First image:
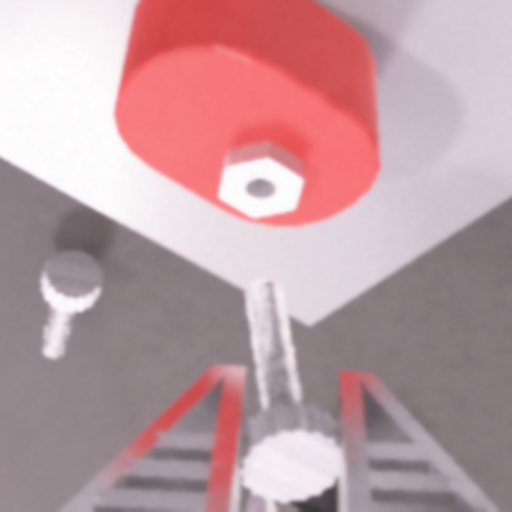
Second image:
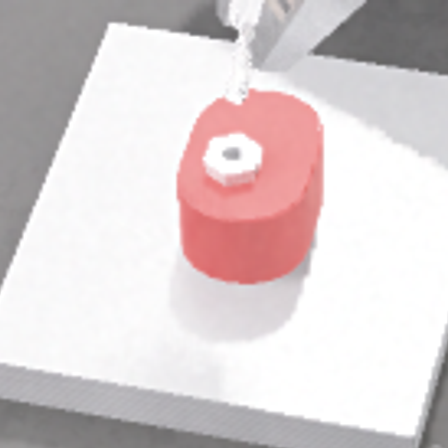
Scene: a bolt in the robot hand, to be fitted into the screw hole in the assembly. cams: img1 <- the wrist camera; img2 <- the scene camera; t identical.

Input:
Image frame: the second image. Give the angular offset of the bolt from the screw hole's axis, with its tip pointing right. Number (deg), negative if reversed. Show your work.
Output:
Tip at (235, 94)
20 mm back along its center line: (258, 11)
If it were straight, that would be at (232, 2)
The difference has a component of 25.3 px right
At about 6.01 px/mm, that's 25.3 / 6.01 = 4.2 mm
Its rear end leans asin(4.2 / 20) = 12° that way, so its tip points left
Answer: -12
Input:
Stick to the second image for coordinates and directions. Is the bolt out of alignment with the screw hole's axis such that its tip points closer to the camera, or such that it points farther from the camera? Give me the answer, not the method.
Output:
farther
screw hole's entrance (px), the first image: (260, 188)
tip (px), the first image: (264, 290)
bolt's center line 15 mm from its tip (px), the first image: (283, 406)
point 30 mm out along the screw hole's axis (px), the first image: (246, 430)
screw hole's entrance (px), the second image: (233, 154)
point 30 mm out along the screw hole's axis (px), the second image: (228, 20)
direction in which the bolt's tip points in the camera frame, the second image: [-0.20, 0.48, 0.86]
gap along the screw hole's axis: 14.4 mm
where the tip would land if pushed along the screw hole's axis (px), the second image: (237, 156)
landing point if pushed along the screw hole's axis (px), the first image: (269, 186)
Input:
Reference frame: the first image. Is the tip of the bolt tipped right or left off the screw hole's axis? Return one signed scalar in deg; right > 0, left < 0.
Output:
-9
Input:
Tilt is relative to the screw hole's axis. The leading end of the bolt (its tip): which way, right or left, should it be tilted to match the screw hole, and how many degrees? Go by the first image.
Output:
Right, 9°
